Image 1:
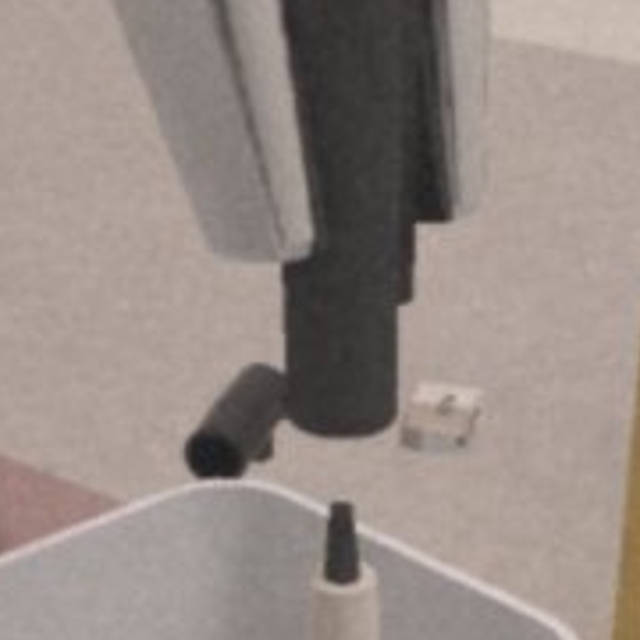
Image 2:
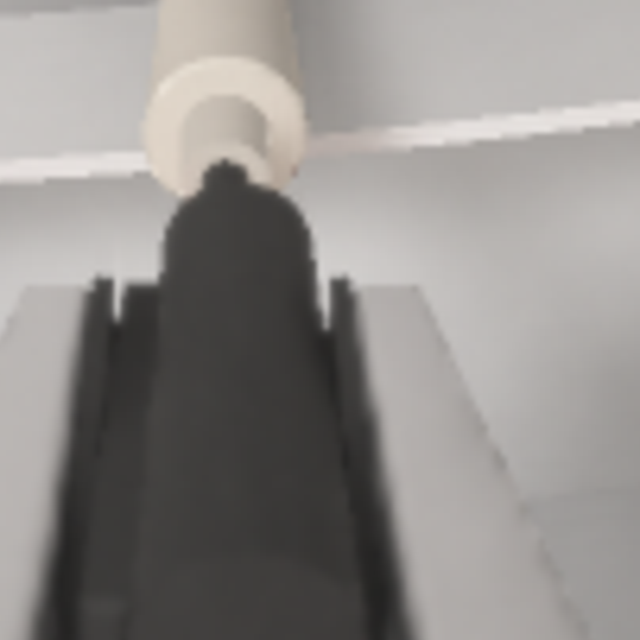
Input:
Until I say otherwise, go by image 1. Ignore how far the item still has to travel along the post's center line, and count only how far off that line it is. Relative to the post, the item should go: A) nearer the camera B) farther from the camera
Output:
B
